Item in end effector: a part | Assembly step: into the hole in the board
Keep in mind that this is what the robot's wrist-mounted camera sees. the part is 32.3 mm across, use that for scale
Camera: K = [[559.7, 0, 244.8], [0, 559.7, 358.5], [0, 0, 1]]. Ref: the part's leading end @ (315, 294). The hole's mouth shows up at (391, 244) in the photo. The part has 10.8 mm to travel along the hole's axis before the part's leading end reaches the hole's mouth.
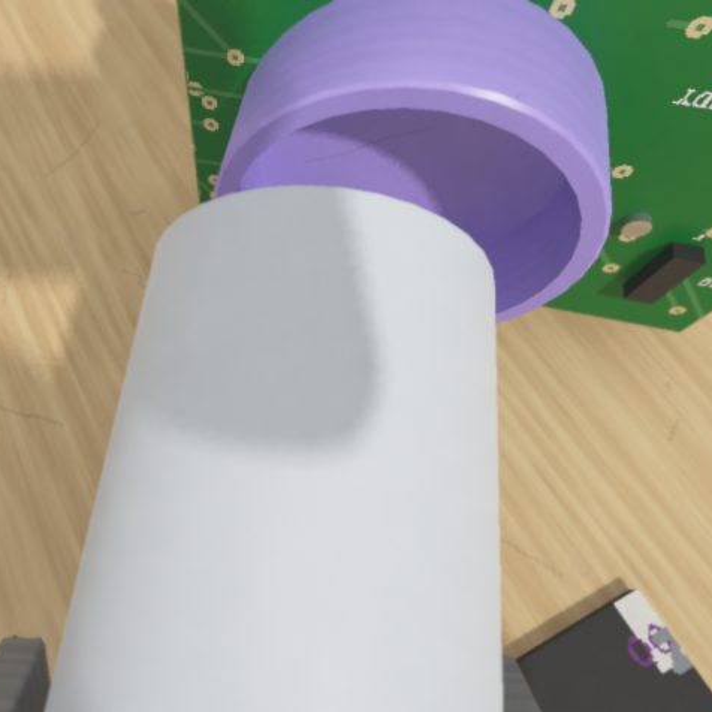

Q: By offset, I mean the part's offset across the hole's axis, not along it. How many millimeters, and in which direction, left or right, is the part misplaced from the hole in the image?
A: 7 mm, left
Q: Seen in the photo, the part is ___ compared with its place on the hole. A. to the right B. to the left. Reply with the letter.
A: B
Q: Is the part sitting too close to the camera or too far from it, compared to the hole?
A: Too close
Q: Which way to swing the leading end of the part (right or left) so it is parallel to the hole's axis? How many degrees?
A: Right, 4°
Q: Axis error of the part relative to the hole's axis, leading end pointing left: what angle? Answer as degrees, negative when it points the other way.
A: 4
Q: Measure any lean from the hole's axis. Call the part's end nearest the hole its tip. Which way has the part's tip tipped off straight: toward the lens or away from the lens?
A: Toward the lens, by 3°.
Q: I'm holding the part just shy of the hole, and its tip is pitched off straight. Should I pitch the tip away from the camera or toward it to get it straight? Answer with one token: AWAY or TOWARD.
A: AWAY
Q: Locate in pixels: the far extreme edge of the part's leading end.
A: (311, 356)
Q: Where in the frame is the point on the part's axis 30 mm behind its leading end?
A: (278, 626)
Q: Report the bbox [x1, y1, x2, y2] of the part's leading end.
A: [154, 185, 494, 358]
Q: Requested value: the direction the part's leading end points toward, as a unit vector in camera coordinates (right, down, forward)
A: [0.15, -0.92, 0.36]
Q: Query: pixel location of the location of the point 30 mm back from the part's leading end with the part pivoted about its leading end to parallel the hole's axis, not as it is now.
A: (248, 621)
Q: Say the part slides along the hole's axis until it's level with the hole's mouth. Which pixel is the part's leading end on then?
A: (333, 208)
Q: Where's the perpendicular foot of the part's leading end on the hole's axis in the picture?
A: (379, 328)
